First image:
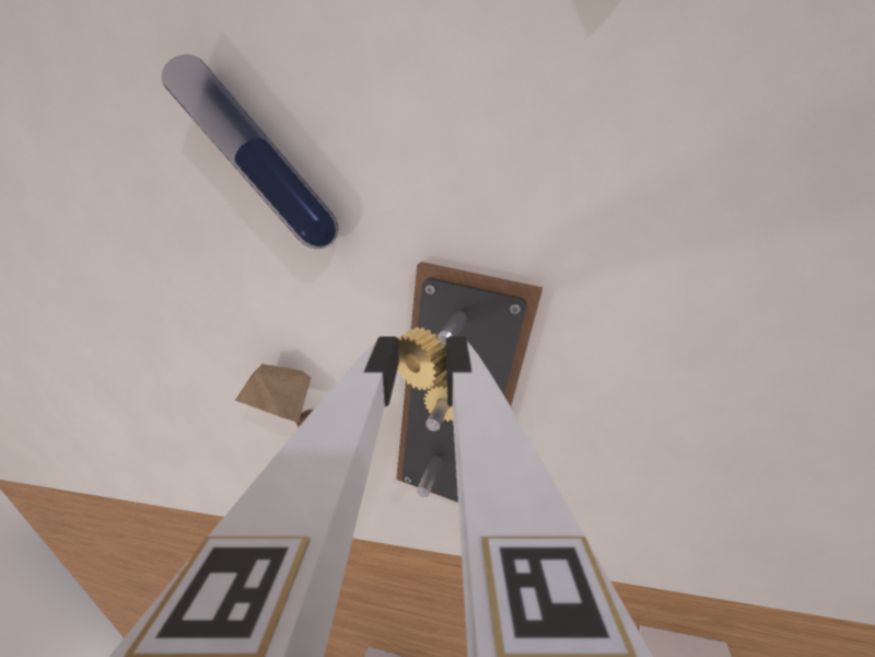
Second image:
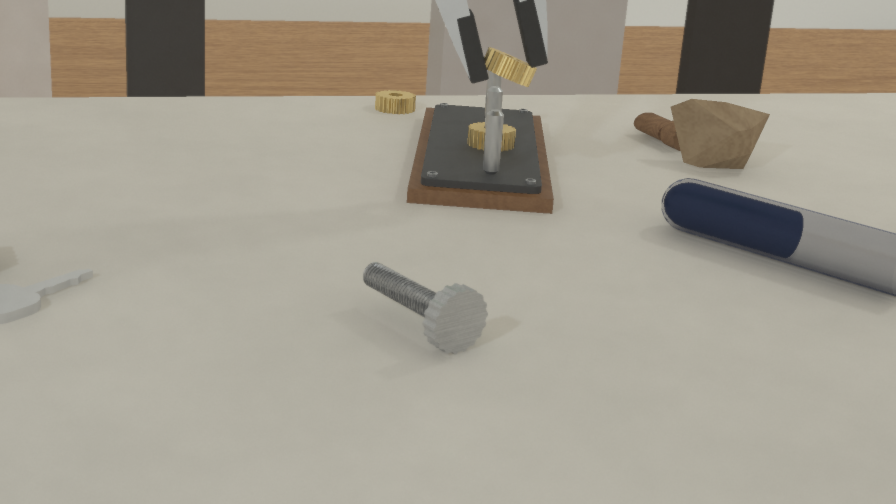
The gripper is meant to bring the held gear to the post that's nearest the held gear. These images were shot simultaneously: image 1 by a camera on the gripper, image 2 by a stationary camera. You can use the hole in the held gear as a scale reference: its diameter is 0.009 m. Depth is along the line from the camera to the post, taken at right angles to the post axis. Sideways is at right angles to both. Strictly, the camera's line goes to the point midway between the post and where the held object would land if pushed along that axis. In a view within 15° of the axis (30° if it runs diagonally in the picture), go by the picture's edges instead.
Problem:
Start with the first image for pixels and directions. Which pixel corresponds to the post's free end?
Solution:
(444, 340)
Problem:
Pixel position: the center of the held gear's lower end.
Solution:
(426, 353)
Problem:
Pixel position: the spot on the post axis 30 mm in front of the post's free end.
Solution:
(422, 371)
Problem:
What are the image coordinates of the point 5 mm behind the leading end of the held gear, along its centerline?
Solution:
(419, 358)
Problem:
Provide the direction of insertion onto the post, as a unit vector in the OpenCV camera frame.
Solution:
[0.31, -0.38, 0.87]
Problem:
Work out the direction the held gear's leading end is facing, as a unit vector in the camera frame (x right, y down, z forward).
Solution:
[0.62, -0.37, 0.69]
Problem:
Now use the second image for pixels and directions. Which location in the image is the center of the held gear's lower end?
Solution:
(504, 76)
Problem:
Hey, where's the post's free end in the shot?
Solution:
(495, 110)
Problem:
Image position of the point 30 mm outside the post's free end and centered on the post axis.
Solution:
(500, 48)
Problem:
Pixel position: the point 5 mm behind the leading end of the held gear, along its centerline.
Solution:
(509, 66)
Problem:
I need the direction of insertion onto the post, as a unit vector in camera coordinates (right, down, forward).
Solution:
[-0.07, 0.94, 0.33]
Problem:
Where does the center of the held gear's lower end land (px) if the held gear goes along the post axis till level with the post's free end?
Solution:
(501, 111)
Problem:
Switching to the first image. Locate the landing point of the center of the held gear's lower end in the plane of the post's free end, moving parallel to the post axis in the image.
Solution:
(438, 337)
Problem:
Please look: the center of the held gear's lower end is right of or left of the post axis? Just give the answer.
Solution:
left
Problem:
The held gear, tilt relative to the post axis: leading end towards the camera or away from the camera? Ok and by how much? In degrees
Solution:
14 degrees towards
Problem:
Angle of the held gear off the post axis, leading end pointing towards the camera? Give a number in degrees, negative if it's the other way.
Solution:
14
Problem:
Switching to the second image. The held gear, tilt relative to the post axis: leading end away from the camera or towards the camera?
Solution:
towards
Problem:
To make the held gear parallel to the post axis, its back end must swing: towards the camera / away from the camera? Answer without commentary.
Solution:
towards
